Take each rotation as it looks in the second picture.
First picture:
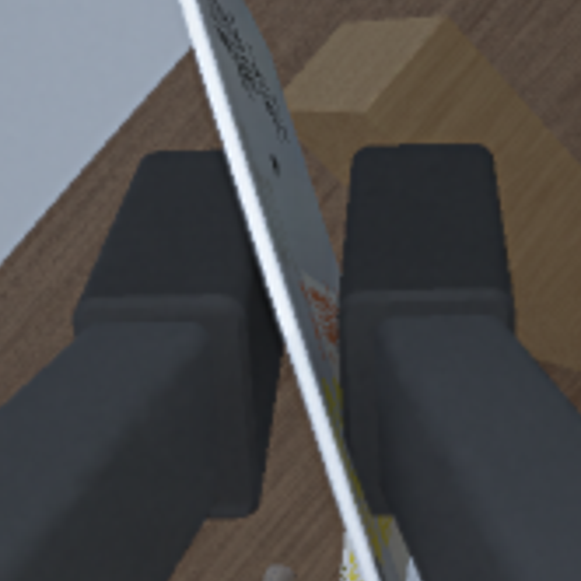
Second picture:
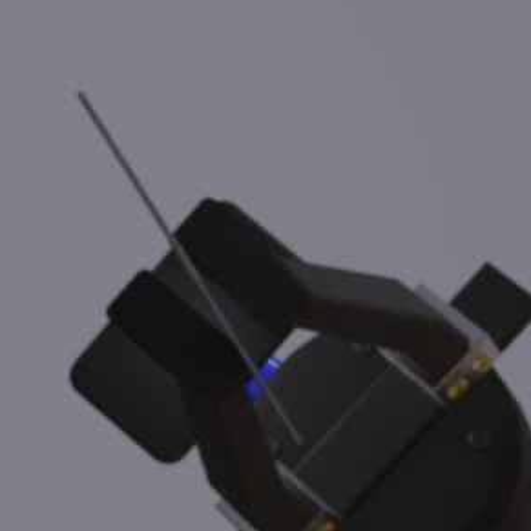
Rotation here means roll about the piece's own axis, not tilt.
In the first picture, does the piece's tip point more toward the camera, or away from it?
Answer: away

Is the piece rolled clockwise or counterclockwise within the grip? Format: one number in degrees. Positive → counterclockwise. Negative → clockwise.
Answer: -16.5

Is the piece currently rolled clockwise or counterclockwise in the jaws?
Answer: clockwise
